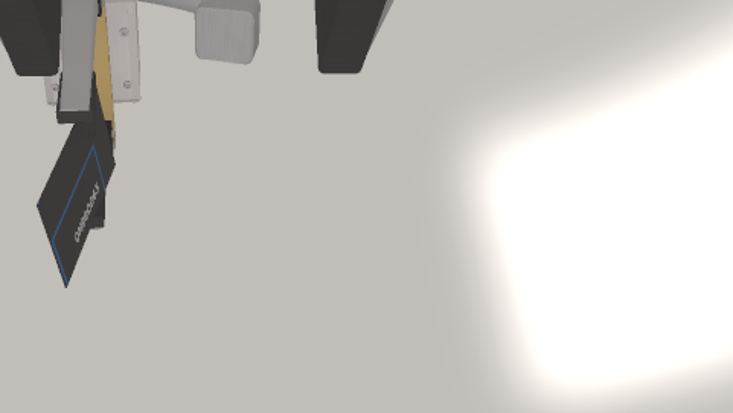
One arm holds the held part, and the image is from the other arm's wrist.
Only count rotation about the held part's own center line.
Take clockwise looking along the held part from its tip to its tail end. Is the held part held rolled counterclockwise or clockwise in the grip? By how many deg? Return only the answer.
counterclockwise, 5°
